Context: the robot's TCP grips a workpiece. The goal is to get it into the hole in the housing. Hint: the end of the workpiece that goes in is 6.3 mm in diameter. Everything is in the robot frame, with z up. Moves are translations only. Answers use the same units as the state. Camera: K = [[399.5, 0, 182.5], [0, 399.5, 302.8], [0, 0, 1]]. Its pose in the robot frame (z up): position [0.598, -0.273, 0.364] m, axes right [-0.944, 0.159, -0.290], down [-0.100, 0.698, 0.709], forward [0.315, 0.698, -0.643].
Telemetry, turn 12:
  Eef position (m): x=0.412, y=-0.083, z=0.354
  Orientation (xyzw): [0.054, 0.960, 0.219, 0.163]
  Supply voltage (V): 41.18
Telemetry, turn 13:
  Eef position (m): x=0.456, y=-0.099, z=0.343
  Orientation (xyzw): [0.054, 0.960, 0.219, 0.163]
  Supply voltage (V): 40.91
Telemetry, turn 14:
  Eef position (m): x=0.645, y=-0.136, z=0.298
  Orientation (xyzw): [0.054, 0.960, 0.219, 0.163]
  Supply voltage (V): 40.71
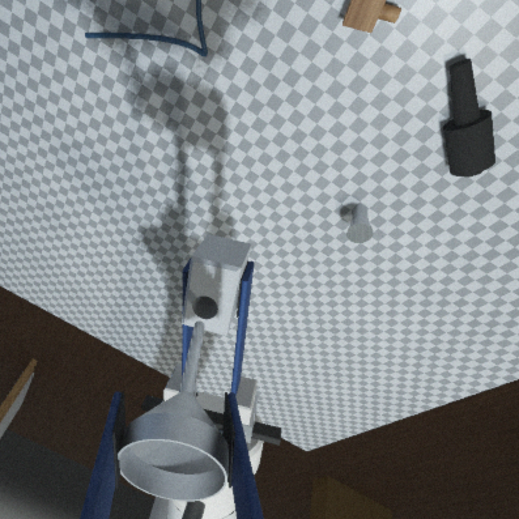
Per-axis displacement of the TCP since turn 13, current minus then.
x=0.189, y=-0.037, z=-0.045

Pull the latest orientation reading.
[0.054, 0.960, 0.219, 0.163]

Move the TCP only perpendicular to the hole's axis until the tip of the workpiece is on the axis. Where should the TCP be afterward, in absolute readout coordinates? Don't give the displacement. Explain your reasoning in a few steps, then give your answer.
Now at x=0.645, y=-0.136, z=0.298
Move by x=0.000, y=-0.003, z=-0.001
x: 0.645 + 0.000 = 0.645
y: -0.136 - 0.003 = -0.139
z: 0.298 - 0.001 = 0.297
So: x=0.645, y=-0.139, z=0.297

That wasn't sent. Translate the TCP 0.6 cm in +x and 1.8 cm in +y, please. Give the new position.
x=0.651, y=-0.118, z=0.298
